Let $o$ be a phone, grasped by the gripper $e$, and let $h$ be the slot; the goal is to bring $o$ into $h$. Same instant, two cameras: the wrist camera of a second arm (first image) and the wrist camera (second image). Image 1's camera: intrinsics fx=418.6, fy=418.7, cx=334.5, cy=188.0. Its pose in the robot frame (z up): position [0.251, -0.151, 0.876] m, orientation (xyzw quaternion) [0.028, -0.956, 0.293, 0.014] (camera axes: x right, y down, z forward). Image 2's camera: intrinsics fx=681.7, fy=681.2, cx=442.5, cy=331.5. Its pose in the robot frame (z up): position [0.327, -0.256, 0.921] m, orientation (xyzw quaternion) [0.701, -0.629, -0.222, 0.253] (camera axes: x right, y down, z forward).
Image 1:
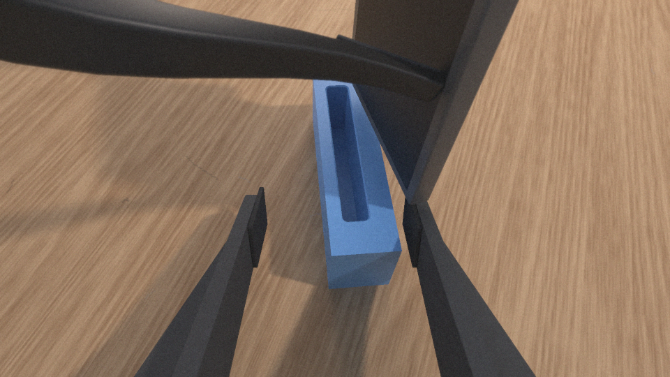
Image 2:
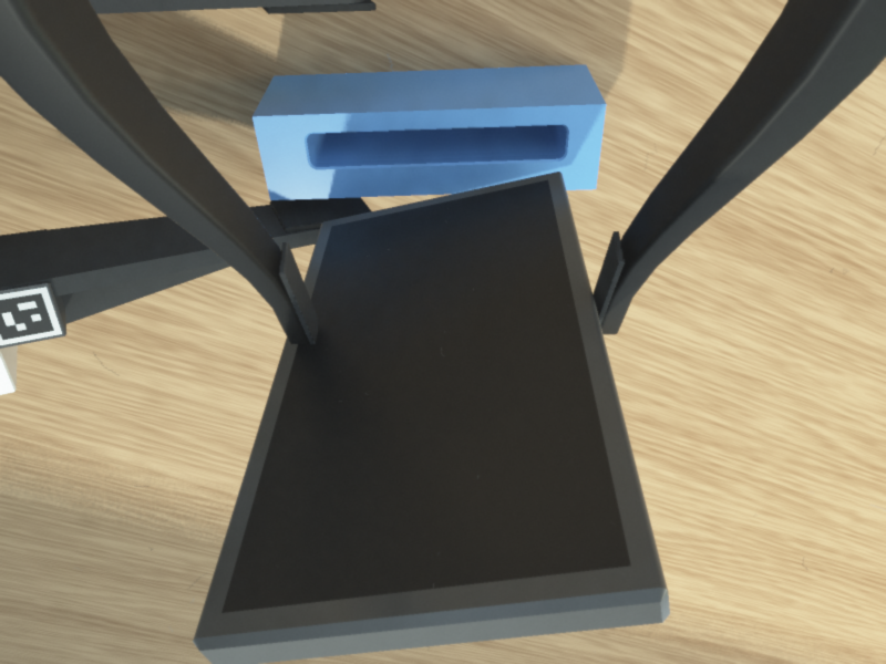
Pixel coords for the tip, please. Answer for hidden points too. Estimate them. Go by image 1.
(384, 133)
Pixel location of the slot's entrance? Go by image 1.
(345, 145)
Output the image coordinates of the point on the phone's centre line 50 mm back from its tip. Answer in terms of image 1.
(407, 30)
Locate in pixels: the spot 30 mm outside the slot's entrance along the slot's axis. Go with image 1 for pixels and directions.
(350, 92)
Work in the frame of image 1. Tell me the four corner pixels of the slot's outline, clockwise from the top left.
(326, 86), (347, 85), (369, 219), (342, 221)
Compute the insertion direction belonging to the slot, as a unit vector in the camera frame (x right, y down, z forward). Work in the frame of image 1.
[-0.04, 0.56, 0.83]
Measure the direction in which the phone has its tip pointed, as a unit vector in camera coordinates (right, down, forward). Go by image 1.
[-0.04, 0.54, 0.84]
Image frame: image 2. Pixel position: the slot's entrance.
(436, 147)
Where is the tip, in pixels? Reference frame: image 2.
(440, 207)
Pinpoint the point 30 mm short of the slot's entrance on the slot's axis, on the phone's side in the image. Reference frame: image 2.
(436, 198)
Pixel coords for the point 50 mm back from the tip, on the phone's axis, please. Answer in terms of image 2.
(436, 313)
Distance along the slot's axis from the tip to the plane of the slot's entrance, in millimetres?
5.9 mm
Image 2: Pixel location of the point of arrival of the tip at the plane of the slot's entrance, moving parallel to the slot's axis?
(440, 198)
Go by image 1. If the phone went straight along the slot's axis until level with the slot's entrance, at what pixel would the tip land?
(382, 142)
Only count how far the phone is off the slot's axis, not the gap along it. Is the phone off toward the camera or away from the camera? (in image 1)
away from the camera
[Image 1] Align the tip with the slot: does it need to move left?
yes
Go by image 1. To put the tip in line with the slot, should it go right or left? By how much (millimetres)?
left, 15.3 mm
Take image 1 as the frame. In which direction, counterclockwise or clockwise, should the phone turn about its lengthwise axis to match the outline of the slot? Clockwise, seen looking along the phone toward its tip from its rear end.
clockwise
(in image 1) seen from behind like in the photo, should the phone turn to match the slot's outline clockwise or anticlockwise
clockwise
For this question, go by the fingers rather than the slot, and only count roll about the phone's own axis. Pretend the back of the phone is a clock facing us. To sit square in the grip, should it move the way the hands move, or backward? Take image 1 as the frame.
It should move the way the hands move, 12°.
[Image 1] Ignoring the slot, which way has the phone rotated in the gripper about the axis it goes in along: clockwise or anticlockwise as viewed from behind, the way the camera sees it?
anticlockwise
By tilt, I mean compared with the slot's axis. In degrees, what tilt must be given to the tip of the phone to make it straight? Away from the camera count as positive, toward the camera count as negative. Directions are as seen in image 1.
-2°
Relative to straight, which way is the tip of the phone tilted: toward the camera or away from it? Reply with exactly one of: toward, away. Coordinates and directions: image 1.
away
